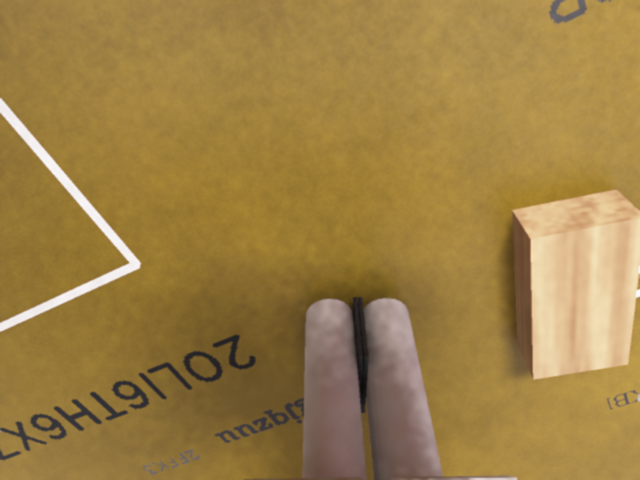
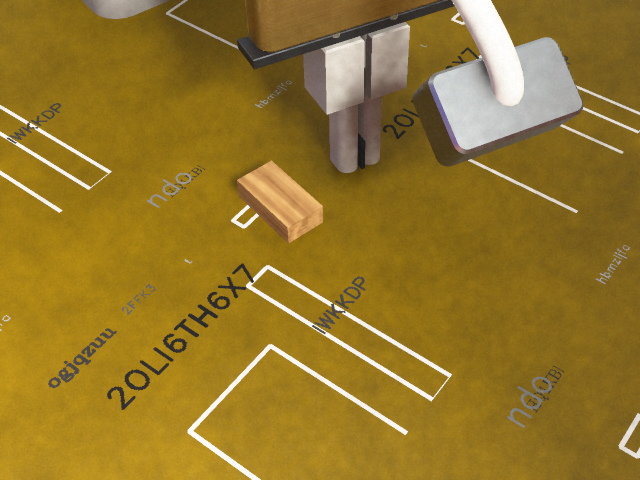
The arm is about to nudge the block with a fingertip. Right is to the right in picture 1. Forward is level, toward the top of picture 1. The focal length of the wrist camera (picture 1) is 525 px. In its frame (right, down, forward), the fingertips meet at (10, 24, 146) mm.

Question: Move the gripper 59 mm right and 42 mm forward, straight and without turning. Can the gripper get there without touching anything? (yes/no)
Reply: no

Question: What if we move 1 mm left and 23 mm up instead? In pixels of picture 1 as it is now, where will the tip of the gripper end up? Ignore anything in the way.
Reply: (357, 388)
